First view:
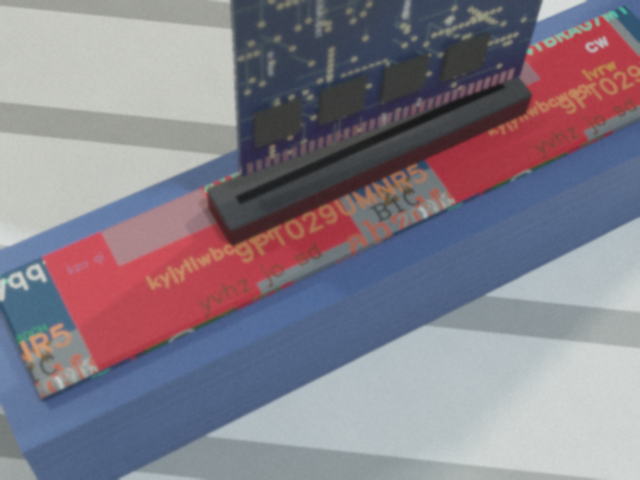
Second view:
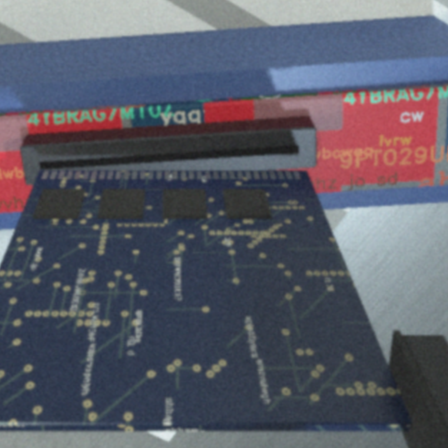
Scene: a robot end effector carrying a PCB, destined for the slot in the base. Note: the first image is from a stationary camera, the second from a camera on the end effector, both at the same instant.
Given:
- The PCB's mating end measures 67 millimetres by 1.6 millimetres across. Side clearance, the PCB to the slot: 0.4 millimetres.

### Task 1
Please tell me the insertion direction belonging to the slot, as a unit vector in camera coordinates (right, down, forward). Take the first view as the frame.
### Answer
[-0.04, 0.51, 0.86]
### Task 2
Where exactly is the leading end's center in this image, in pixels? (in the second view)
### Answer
(173, 173)
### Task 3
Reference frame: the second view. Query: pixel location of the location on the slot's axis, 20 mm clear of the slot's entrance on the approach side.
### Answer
(168, 202)
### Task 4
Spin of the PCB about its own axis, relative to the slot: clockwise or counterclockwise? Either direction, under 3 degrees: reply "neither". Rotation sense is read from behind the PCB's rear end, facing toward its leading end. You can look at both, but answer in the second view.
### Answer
clockwise
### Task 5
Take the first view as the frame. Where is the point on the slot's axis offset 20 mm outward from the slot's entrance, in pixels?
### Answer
(383, 81)
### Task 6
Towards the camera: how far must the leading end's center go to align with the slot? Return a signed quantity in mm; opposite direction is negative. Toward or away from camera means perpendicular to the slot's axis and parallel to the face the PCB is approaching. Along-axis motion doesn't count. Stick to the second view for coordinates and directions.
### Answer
0.7
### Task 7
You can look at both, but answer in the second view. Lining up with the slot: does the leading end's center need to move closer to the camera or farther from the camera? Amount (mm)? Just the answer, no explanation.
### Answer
closer, 0.7 mm
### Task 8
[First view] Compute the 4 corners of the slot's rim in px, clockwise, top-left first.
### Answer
(236, 195), (498, 80), (504, 88), (242, 203)
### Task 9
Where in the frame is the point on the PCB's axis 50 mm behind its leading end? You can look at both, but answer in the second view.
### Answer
(173, 331)
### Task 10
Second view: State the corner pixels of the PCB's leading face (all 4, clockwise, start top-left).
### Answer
(44, 170), (302, 170), (301, 175), (44, 175)
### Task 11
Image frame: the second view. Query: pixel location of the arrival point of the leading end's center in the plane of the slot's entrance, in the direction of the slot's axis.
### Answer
(173, 159)
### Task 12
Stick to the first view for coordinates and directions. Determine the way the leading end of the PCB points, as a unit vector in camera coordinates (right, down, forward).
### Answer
[-0.04, 0.51, 0.86]
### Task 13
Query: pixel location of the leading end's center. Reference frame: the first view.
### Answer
(384, 122)
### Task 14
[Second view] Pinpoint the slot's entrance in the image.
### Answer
(168, 157)
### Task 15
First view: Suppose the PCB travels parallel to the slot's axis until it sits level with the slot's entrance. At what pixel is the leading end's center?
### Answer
(381, 140)
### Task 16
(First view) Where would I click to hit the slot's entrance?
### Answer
(375, 139)
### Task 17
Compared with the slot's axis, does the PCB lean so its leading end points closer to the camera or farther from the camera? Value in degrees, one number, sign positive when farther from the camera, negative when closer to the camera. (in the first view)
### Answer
0
